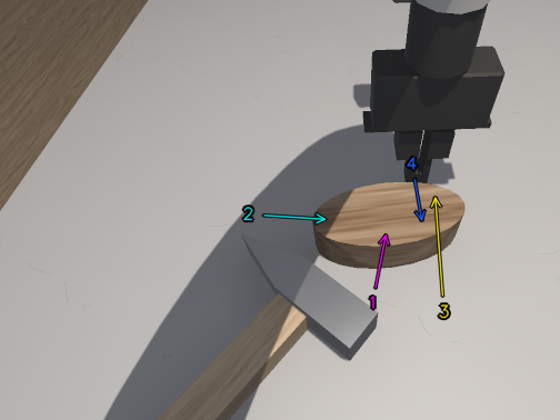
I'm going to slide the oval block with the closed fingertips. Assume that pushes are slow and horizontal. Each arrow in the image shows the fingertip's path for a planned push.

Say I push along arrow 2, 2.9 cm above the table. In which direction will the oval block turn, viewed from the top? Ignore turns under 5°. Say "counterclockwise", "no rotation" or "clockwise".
no rotation
